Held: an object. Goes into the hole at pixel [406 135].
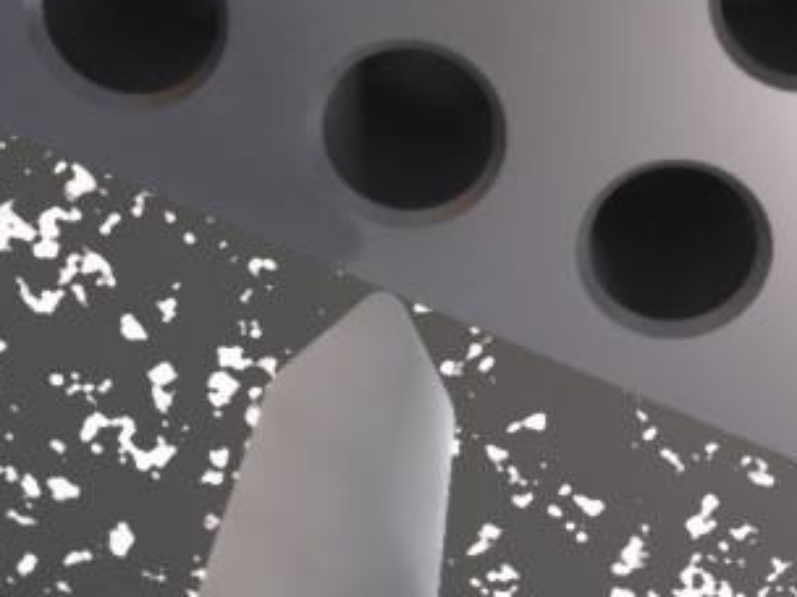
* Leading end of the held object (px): (382, 309)

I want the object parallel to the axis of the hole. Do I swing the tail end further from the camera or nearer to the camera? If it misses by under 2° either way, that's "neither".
Nearer

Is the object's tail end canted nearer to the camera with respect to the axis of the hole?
No

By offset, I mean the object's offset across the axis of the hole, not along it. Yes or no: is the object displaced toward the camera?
No
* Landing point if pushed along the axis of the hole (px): (394, 263)
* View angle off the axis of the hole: 22.6°
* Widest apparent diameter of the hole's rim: 175 px
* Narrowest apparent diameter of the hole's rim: 163 px
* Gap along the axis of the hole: 9 mm
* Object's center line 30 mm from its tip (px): (324, 575)
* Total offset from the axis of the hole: 15 mm
